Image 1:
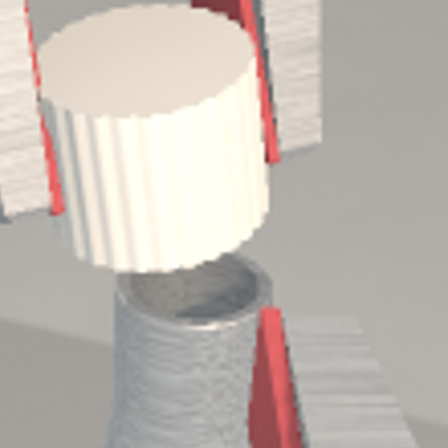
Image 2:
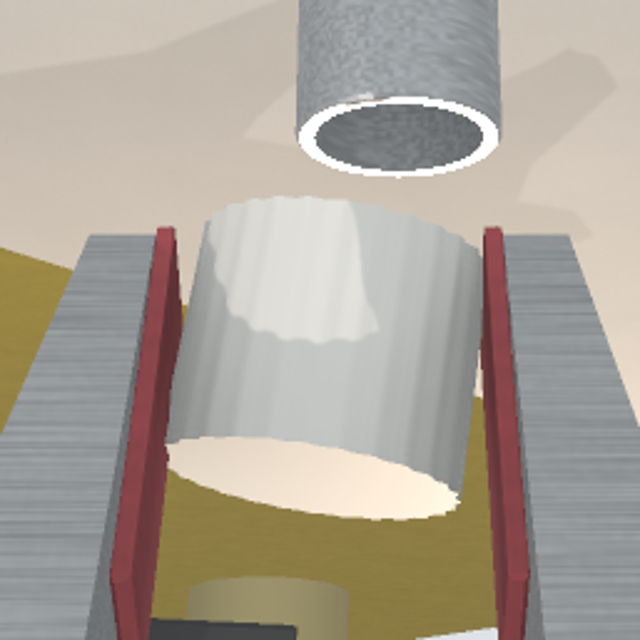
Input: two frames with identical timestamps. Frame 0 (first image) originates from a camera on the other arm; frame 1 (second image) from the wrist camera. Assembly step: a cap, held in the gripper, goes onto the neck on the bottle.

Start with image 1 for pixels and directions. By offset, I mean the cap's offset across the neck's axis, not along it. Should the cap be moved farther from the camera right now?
Yes
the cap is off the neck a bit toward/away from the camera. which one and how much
toward, 1.4 mm
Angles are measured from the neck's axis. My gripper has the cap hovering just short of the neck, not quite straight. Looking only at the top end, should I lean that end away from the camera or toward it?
Away from the camera.
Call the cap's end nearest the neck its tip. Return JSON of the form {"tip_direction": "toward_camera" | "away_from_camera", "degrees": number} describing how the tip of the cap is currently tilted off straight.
{"tip_direction": "away_from_camera", "degrees": 5}
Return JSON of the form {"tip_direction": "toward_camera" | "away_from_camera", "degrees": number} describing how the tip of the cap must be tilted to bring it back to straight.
{"tip_direction": "toward_camera", "degrees": 5}
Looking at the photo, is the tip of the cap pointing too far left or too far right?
It's pointing too far right.
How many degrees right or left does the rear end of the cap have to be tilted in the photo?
7° right.
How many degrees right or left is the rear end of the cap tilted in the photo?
7° left.
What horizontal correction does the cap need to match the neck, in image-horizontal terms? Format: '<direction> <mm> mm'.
right 3.3 mm
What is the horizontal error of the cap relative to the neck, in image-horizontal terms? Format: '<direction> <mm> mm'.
left 3.3 mm
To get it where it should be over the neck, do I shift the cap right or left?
right
